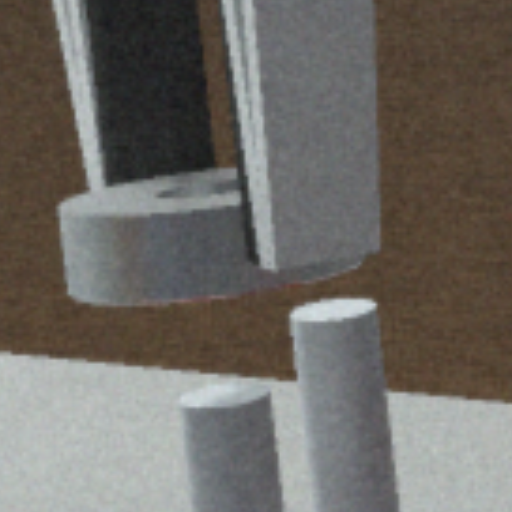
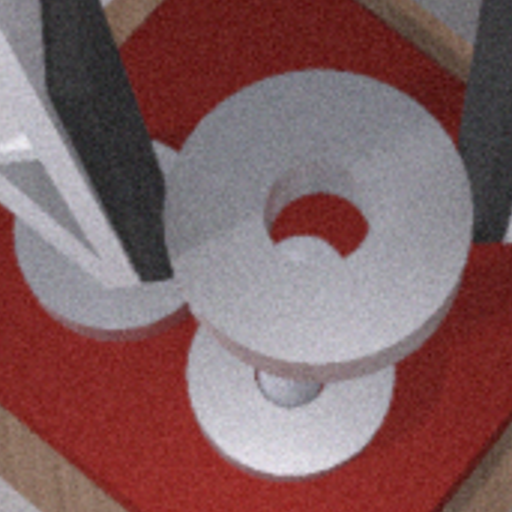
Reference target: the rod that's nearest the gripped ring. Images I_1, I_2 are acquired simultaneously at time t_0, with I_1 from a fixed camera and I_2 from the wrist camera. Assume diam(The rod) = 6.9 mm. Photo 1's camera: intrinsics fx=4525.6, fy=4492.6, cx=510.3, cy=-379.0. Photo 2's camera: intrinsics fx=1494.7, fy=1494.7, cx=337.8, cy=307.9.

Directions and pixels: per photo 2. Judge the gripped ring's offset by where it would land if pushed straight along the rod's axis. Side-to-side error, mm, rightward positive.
0.9 mm
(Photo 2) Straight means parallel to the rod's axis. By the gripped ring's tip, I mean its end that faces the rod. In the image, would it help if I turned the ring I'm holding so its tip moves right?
No
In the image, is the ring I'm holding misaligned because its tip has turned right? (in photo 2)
Yes
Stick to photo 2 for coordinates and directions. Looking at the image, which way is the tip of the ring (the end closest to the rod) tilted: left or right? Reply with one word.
right
